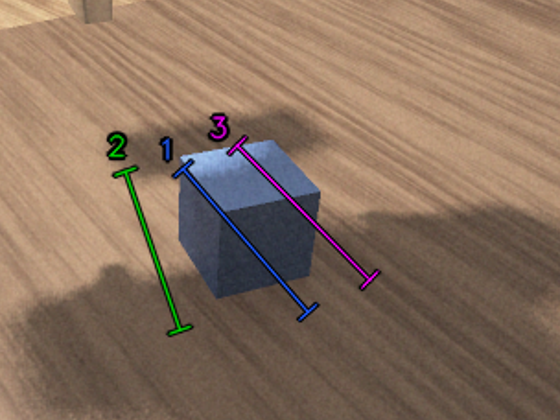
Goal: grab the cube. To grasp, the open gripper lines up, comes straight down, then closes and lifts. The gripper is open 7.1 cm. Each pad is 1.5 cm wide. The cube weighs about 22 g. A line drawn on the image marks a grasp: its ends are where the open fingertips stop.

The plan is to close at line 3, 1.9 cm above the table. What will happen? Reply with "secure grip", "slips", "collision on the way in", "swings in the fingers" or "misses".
secure grip
